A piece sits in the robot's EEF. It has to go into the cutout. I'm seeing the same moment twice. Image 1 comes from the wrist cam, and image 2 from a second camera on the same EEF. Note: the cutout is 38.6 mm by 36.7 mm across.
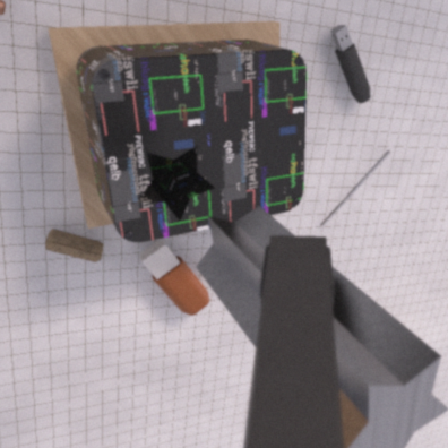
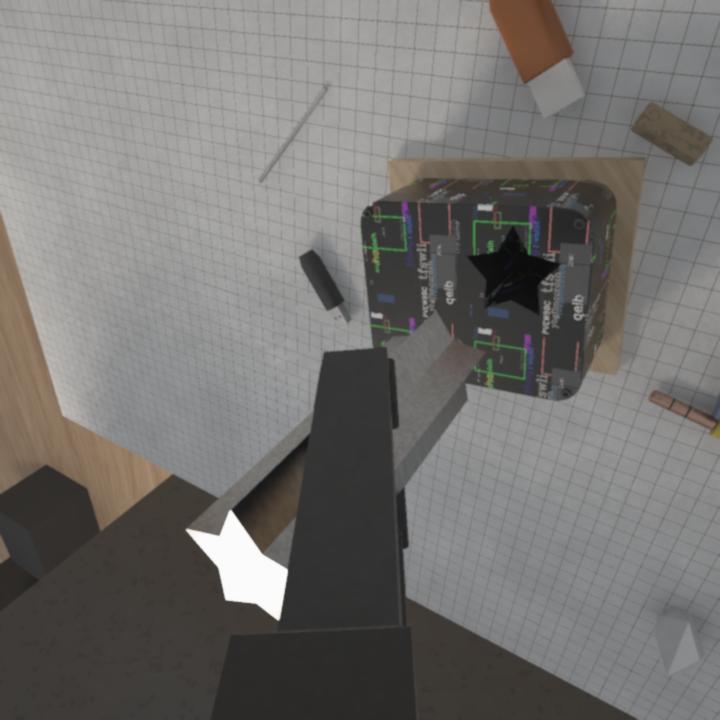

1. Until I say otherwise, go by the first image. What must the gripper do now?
It's lined up and straight, so slide it straight in.
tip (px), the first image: (236, 244)
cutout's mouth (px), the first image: (176, 182)
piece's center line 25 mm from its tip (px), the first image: (266, 276)
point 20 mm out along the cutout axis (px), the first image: (189, 197)
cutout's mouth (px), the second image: (511, 274)
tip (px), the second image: (438, 358)
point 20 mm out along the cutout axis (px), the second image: (495, 292)
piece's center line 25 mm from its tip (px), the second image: (401, 399)
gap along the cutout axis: 72 mm
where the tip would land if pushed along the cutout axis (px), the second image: (511, 277)
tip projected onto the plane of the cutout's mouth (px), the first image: (175, 179)
